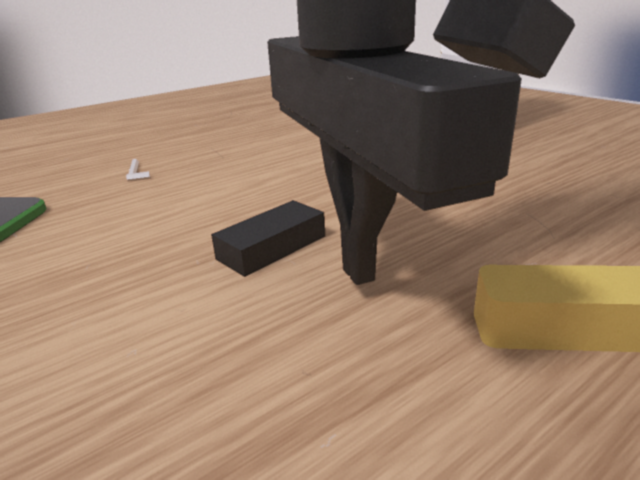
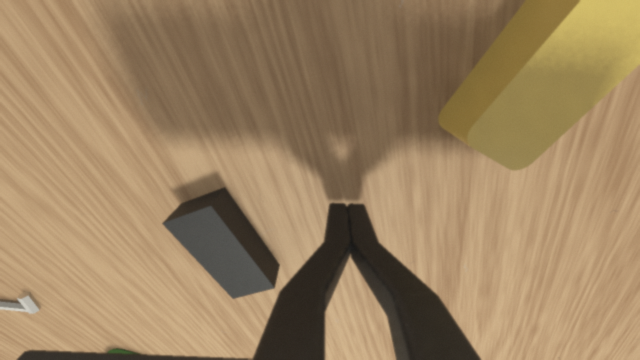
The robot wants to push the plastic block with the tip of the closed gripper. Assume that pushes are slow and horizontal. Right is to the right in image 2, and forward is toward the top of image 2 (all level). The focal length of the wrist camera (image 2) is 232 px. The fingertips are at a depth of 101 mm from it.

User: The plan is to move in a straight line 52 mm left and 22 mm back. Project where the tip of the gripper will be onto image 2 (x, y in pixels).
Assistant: (237, 246)

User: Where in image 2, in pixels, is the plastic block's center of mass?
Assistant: (229, 247)

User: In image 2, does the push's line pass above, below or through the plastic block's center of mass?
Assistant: Through it

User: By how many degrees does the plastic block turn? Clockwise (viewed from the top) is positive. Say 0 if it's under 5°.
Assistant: 0

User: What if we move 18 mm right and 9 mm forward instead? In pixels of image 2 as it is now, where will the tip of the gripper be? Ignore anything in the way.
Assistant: (389, 195)
